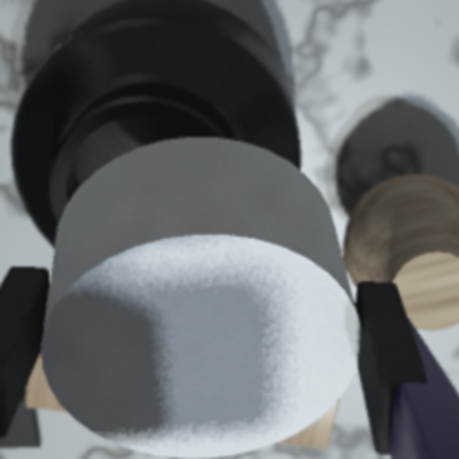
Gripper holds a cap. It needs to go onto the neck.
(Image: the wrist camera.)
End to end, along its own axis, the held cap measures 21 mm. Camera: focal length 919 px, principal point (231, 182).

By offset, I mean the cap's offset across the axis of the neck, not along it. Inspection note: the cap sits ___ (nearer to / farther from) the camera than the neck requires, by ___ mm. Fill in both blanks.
Nearer to, 6.0 mm
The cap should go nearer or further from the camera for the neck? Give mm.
Further, 6.0 mm.
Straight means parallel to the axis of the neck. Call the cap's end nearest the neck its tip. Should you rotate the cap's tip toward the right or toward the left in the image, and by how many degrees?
Toward the right, 8.0°
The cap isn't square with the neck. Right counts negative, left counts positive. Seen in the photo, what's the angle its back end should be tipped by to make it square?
8.0°
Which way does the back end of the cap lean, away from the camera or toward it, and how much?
Away from the camera, 14.8 degrees.
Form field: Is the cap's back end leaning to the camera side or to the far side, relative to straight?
The back end leans 14.8° to the far side.
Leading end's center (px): (197, 253)
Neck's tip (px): (146, 193)
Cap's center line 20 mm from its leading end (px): (202, 351)
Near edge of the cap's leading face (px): (230, 138)
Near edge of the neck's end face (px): (164, 103)
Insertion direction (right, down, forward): [0.02, -0.35, 0.94]
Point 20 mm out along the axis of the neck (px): (134, 235)
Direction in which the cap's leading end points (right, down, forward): [-0.07, -0.59, 0.80]
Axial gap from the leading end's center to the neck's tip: 34.7 mm
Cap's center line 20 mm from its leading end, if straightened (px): (189, 317)
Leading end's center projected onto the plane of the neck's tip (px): (206, 174)
